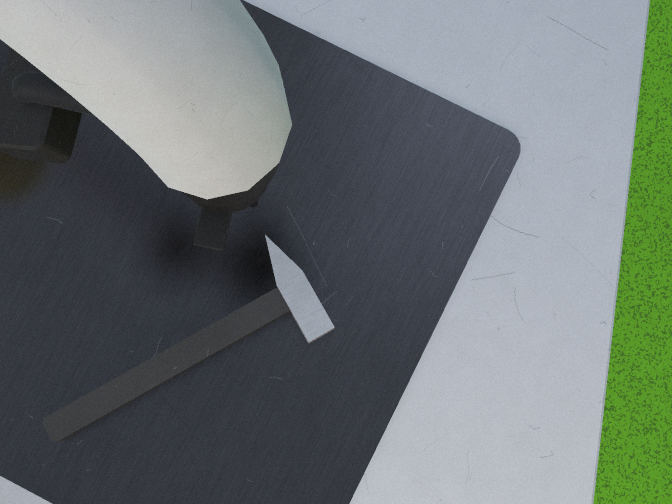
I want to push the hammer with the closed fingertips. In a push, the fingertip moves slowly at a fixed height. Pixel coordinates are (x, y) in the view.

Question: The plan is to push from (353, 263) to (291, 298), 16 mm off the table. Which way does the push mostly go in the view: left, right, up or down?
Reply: left

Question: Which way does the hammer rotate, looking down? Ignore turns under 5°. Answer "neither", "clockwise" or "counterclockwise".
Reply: neither
